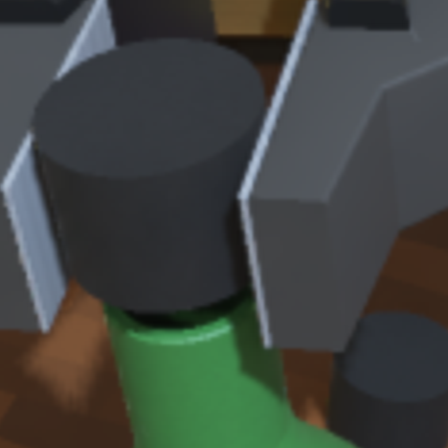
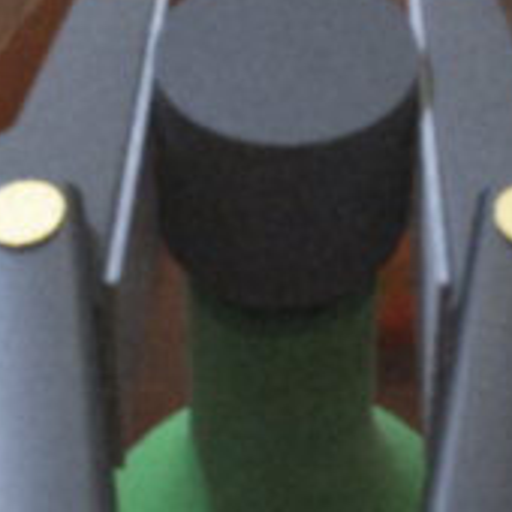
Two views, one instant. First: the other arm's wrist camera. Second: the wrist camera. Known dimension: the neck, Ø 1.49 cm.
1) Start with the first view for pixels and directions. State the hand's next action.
It's lined up and straight, so guide it straight on.
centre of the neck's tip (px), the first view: (184, 283)
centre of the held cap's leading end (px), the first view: (175, 240)
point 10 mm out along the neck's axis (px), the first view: (166, 194)
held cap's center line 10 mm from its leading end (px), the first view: (156, 147)
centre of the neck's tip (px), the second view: (283, 255)
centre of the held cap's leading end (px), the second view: (284, 204)
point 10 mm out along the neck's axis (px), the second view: (285, 152)
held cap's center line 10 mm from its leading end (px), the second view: (286, 97)
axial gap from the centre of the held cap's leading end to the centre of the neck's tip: 5 mm
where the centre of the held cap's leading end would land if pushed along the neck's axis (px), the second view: (283, 255)
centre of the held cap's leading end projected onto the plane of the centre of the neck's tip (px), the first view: (184, 283)
